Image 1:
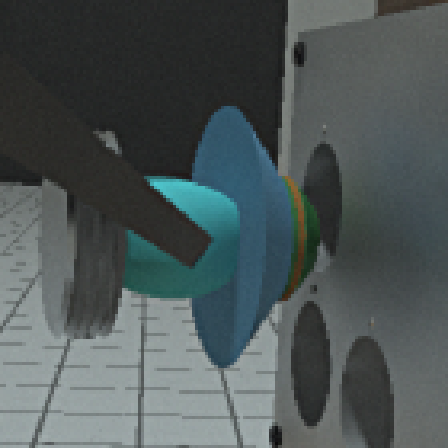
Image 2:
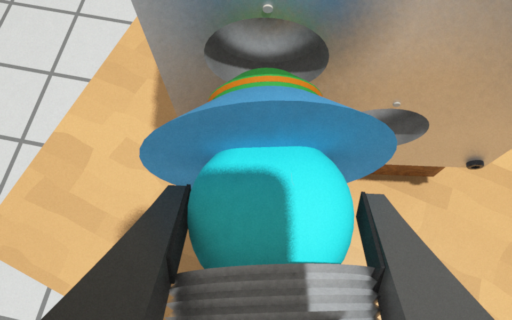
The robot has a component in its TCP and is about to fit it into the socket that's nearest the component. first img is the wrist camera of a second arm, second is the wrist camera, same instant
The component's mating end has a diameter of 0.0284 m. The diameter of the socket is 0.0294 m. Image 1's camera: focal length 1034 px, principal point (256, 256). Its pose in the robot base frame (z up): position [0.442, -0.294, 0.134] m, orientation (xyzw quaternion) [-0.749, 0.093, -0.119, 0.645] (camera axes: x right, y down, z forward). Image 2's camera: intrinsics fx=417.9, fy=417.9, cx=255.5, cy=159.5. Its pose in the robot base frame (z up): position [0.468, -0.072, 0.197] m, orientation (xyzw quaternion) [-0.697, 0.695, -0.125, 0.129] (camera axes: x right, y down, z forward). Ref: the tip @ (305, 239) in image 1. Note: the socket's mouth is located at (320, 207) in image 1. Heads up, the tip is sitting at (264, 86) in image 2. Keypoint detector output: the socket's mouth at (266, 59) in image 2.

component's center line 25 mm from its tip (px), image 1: (199, 236)
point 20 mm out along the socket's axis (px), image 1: (234, 204)
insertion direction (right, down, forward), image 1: [0.97, 0.02, 0.26]
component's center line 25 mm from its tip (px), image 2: (268, 181)
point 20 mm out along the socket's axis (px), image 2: (262, 136)
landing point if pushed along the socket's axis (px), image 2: (264, 76)
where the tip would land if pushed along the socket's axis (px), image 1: (317, 239)
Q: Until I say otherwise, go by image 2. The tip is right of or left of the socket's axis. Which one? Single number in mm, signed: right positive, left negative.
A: -0.1
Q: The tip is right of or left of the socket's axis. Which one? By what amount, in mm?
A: 0.1 mm left
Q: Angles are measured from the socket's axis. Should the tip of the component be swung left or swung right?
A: It should be swung right.
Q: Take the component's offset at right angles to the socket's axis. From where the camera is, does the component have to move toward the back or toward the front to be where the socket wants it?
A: front
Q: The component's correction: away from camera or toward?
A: Toward the camera.
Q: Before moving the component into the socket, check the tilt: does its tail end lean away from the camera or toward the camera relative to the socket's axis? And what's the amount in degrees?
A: 0°
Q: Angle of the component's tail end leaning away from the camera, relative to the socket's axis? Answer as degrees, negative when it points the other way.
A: 0
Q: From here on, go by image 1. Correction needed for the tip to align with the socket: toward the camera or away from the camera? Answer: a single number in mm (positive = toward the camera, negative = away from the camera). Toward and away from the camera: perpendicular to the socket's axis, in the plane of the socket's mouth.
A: 1.0
